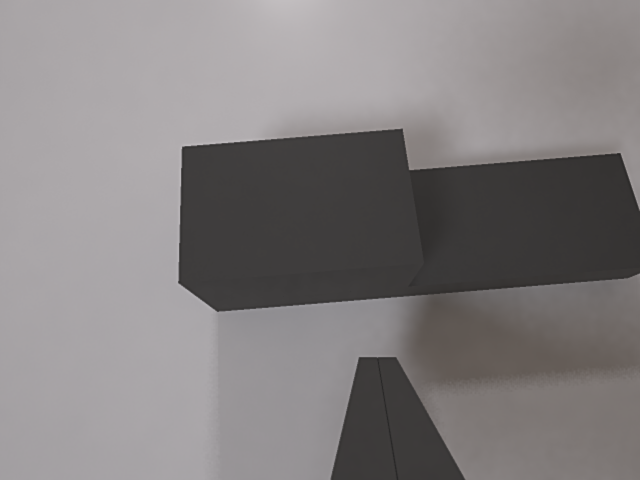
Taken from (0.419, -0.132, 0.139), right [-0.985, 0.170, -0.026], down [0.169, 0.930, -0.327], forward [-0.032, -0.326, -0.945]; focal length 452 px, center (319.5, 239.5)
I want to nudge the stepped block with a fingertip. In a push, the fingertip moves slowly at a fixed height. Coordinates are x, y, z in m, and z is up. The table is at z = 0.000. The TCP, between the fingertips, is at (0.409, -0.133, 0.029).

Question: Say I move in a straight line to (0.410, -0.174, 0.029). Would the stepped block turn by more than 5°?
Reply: Yes.
